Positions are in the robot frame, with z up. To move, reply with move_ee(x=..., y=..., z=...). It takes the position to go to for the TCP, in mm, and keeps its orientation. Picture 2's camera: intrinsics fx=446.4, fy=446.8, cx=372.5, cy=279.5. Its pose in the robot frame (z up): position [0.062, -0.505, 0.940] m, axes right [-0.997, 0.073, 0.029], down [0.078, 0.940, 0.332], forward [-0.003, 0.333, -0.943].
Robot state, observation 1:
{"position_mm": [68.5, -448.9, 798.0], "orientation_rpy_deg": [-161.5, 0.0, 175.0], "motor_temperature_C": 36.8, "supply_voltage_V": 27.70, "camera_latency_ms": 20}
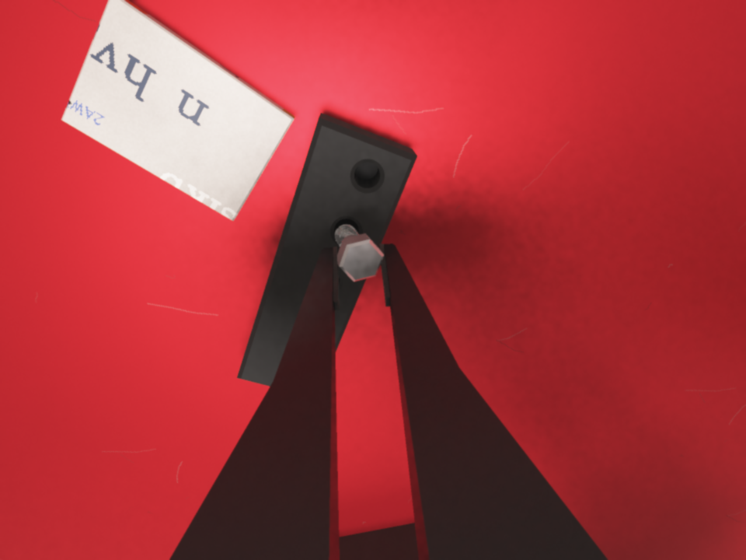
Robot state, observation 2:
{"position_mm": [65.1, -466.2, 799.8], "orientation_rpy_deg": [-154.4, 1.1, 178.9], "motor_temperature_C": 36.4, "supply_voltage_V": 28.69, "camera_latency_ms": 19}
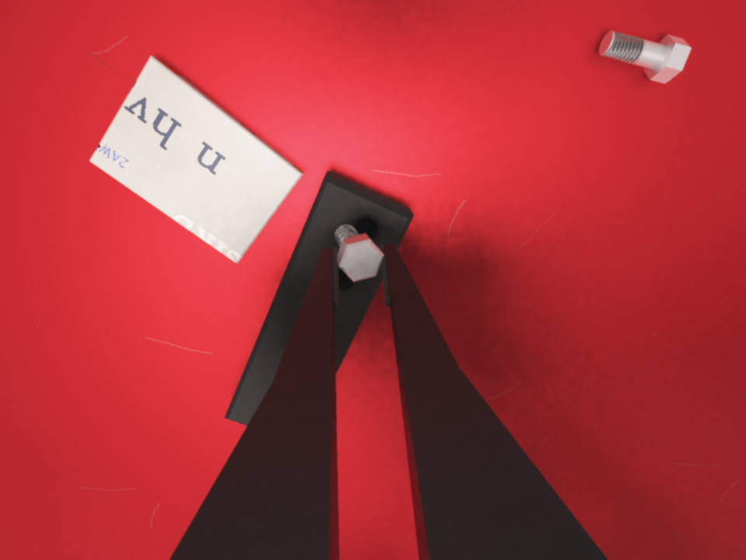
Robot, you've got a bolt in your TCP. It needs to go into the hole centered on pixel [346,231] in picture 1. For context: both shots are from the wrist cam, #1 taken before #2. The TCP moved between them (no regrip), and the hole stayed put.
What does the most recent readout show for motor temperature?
36.4 C
